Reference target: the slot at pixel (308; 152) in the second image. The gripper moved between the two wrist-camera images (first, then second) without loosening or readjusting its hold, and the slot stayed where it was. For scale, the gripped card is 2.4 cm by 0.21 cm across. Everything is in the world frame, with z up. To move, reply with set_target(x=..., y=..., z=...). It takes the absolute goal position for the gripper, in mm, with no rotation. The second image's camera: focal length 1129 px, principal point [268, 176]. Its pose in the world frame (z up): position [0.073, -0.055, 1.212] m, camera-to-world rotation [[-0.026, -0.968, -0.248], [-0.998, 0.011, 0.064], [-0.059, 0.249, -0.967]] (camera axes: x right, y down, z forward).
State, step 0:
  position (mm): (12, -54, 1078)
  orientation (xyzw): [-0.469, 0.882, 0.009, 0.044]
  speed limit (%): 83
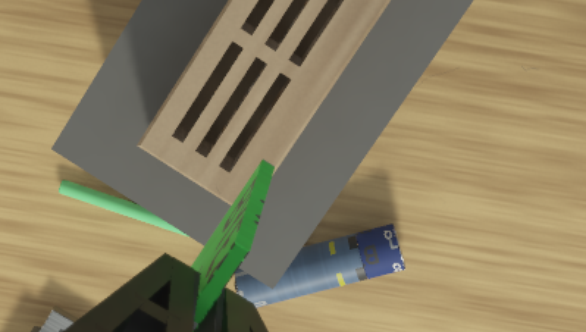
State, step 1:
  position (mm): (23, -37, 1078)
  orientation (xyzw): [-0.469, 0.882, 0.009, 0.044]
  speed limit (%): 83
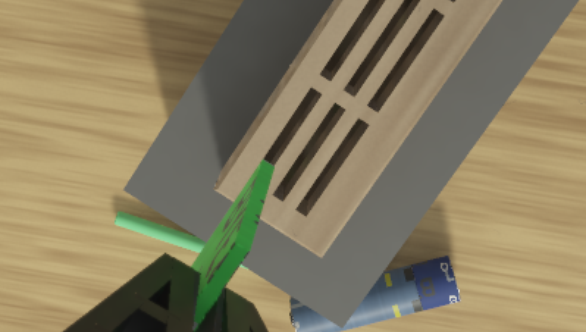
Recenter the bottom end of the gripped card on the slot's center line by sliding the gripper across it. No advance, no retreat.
set_target(x=15, y=-47, z=1078)
